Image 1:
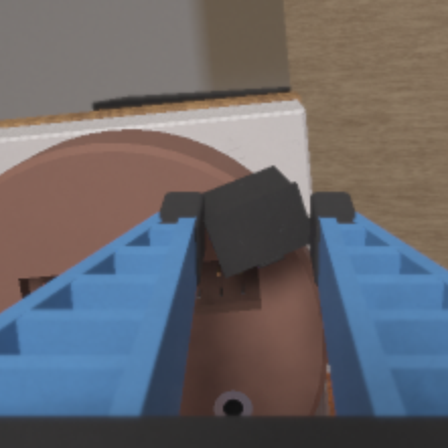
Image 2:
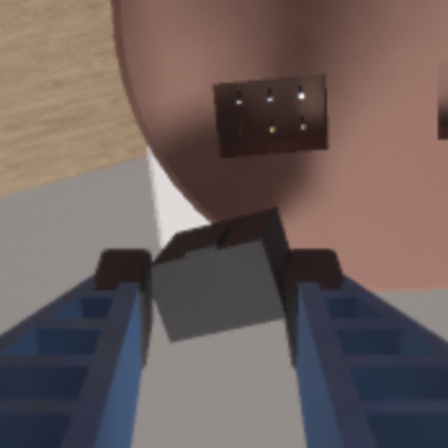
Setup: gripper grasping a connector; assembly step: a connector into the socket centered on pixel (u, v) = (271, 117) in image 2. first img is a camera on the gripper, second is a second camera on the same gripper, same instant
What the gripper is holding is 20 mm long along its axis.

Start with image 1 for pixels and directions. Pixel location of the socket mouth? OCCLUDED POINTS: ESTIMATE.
(219,286)
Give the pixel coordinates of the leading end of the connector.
(242,206)
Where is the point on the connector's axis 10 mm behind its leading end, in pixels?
(251,218)
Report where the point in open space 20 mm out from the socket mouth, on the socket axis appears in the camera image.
(217,311)
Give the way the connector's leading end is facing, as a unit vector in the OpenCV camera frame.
[-0.23, -0.31, 0.92]
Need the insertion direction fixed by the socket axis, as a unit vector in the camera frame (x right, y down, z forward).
[-0.01, -0.24, 0.97]
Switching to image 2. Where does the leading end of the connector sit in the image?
(237,254)
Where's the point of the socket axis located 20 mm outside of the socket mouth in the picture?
(275,154)
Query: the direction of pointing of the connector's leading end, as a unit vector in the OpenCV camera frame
[0.23, -0.39, 0.89]
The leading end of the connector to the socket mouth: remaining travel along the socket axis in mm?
10.1 mm
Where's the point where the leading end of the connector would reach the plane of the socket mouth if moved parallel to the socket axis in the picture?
(237,232)
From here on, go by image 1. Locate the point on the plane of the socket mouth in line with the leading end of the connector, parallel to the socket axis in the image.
(243,198)
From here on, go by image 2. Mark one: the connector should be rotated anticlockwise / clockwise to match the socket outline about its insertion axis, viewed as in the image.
clockwise
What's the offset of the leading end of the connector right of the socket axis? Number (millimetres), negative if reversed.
-7.7
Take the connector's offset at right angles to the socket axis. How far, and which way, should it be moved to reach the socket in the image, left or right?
7.7 mm right
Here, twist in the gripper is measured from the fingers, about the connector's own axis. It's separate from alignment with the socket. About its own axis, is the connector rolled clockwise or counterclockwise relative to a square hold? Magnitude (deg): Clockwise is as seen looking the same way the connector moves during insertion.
18° counterclockwise
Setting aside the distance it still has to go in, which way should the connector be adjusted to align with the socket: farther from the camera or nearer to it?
Nearer
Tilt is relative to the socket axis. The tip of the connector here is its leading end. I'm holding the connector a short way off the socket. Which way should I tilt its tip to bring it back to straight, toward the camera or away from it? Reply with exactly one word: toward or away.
toward
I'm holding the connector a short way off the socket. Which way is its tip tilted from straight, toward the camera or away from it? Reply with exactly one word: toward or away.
away
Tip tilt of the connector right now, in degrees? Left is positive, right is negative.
-12°
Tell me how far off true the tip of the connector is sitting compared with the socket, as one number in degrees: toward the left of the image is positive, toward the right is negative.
-12°
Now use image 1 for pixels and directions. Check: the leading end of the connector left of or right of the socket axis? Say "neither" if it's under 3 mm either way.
Right
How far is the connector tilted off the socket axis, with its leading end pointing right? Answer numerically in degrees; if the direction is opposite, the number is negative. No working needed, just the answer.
-12
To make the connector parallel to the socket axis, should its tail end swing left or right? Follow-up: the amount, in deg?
12° left
